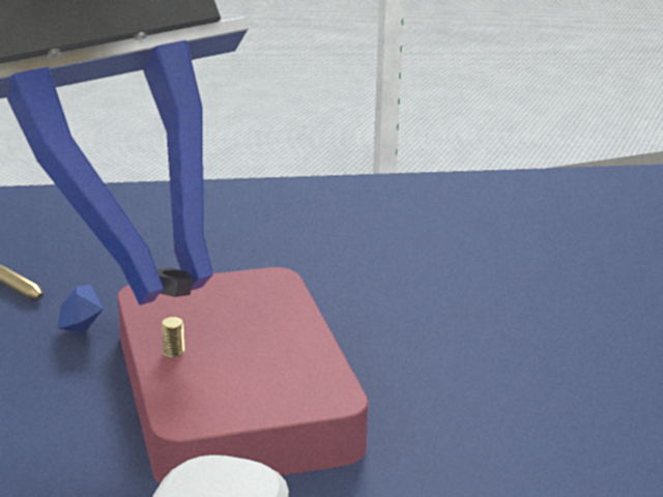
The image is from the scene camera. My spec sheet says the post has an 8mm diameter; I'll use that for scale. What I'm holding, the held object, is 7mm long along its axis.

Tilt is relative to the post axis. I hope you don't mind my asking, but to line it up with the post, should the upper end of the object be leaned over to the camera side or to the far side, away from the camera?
Camera side

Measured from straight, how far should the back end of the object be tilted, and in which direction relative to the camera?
10°, toward the camera

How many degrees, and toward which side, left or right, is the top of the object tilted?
10 degrees, right
